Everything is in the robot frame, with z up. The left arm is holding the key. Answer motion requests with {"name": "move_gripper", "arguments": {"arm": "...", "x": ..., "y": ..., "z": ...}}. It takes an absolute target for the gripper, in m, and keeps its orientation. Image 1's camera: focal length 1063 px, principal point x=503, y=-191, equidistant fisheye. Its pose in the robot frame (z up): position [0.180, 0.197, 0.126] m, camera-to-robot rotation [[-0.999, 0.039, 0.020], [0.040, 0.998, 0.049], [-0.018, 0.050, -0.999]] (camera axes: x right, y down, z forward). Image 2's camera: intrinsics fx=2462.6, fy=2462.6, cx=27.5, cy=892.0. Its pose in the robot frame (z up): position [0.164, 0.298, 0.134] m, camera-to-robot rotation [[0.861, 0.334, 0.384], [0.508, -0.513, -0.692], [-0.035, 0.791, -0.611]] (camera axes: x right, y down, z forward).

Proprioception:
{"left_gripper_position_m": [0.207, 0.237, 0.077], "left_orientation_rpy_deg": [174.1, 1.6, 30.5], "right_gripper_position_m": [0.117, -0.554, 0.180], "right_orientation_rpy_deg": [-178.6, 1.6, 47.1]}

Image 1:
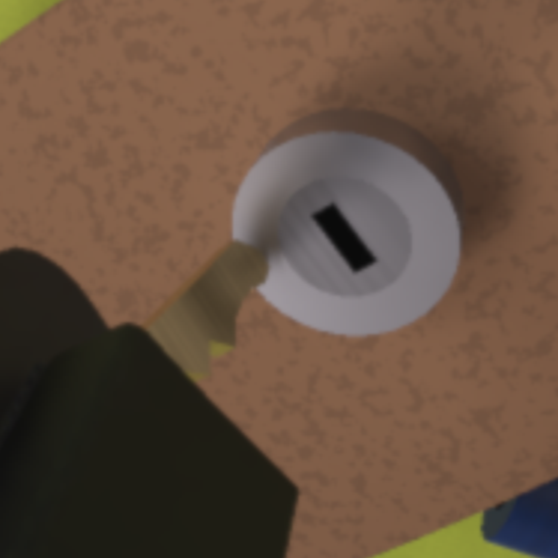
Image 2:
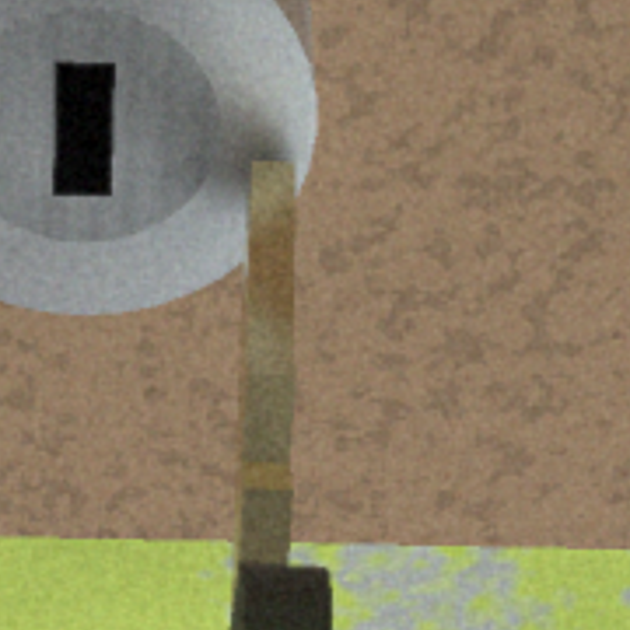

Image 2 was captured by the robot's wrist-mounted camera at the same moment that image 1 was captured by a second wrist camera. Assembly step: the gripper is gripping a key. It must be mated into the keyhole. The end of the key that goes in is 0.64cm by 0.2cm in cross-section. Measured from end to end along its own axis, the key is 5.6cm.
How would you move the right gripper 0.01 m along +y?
{"name": "move_gripper", "arguments": {"arm": "right", "x": 0.117, "y": -0.544, "z": 0.180}}

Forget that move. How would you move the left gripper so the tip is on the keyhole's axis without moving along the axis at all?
{"name": "move_gripper", "arguments": {"arm": "left", "x": 0.198, "y": 0.234, "z": 0.077}}
